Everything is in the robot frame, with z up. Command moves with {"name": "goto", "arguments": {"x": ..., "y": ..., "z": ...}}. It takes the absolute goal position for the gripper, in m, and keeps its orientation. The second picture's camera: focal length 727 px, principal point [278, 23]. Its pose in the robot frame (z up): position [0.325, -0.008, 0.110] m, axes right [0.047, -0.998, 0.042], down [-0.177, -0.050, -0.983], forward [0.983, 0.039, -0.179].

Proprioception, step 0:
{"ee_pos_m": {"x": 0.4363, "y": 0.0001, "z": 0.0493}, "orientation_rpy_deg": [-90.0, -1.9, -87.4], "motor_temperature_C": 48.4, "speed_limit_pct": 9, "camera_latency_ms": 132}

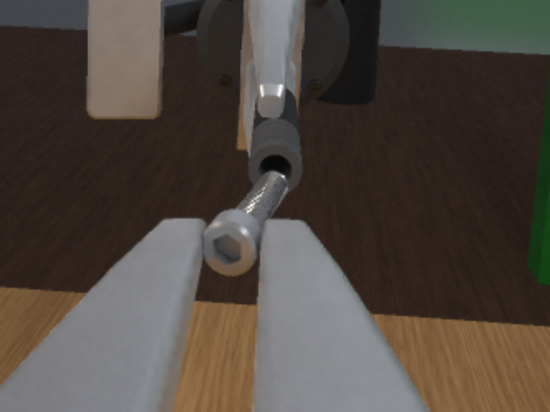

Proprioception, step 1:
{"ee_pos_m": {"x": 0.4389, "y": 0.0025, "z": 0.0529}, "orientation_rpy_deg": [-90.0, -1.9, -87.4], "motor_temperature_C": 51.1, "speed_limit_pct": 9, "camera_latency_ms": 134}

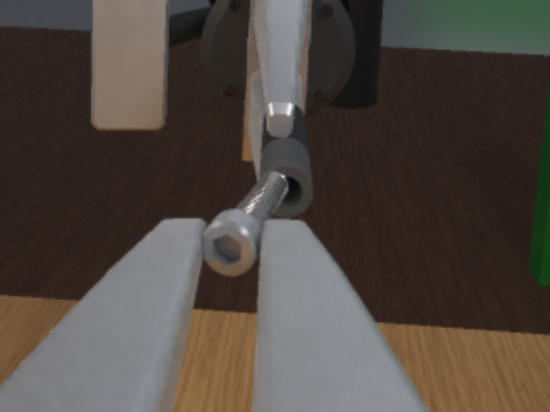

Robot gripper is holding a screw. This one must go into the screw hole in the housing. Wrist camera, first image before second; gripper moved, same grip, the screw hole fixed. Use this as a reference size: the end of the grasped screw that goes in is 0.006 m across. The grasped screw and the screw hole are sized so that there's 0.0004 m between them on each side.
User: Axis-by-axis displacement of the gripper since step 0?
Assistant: {"x": 0.0026, "y": 0.0024, "z": 0.0036}

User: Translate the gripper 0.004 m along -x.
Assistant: {"name": "goto", "arguments": {"x": 0.4349, "y": 0.0025, "z": 0.0529}}

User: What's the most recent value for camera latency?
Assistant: 134 ms
